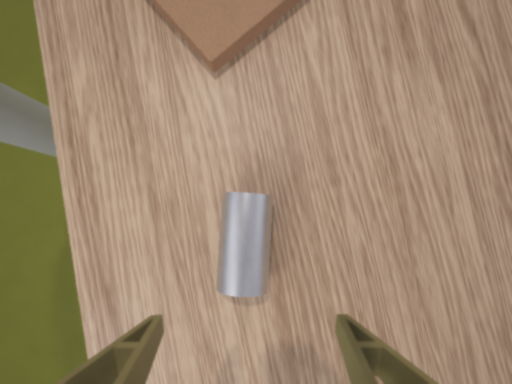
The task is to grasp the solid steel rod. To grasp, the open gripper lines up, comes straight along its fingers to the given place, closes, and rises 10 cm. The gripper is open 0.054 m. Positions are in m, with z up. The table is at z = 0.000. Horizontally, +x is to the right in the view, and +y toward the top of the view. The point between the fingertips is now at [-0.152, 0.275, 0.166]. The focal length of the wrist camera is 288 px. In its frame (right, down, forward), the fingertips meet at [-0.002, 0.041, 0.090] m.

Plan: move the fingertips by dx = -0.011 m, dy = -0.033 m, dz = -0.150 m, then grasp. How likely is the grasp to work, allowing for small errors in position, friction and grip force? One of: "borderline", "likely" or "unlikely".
unlikely

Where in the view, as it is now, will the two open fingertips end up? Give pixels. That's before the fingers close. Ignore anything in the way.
[209, 294] and [274, 294]

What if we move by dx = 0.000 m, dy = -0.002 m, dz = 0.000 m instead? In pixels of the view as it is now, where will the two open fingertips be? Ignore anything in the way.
[163, 329] and [336, 329]

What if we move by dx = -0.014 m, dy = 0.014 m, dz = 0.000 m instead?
[118, 276] and [289, 275]
